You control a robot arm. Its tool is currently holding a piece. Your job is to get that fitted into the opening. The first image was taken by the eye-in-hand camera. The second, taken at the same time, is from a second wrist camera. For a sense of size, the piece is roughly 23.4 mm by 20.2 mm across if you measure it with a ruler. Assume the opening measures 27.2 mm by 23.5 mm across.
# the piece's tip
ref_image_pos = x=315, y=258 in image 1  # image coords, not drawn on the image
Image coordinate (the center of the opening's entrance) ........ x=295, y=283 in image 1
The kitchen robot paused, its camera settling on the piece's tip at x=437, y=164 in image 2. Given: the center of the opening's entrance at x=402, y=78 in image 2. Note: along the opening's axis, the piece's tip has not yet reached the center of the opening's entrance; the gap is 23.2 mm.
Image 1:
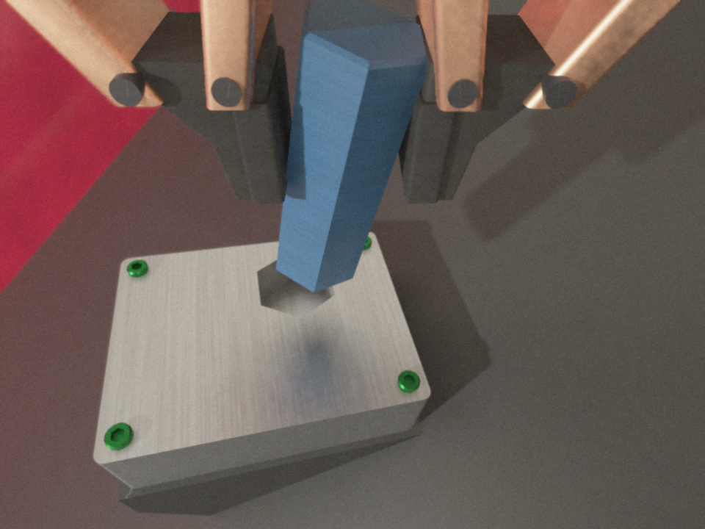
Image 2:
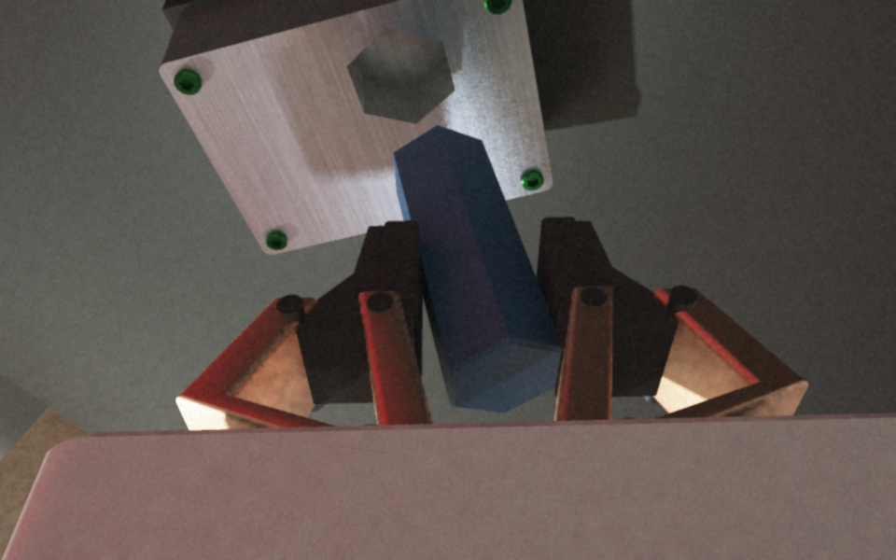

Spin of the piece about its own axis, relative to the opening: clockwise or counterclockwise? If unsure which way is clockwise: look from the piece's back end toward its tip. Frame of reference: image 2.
Clockwise
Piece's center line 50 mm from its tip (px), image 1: x=353, y=89
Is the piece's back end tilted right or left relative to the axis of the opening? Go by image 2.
Right
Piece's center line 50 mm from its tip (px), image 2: x=491, y=333
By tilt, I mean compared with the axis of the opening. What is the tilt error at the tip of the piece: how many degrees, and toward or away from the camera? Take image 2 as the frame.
3° toward the camera
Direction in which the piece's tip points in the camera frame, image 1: [-0.20, 0.60, 0.78]
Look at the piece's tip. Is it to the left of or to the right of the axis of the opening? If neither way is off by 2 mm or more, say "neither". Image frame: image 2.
Right
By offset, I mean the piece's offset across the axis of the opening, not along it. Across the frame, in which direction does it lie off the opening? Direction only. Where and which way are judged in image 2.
right
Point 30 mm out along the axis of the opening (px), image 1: x=292, y=216
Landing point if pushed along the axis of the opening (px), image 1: x=314, y=306
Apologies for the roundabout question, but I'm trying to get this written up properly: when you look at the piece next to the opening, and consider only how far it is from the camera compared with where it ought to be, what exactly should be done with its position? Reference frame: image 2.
Move it closer to the camera
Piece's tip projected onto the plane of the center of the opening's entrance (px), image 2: x=430, y=108
